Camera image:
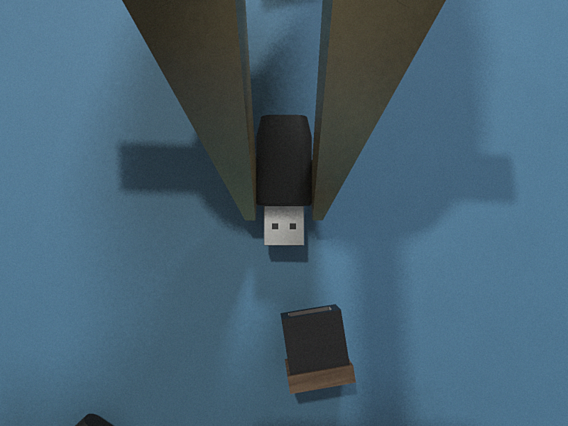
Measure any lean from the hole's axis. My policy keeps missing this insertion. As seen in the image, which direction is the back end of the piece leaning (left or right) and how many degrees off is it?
Right, 9 degrees

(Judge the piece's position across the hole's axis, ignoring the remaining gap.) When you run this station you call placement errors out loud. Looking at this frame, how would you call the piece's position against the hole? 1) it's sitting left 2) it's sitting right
1

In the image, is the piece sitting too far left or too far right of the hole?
Left

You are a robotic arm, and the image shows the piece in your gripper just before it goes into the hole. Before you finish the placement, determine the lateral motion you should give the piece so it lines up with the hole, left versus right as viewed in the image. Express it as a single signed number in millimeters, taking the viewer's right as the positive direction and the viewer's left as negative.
+4.5 mm
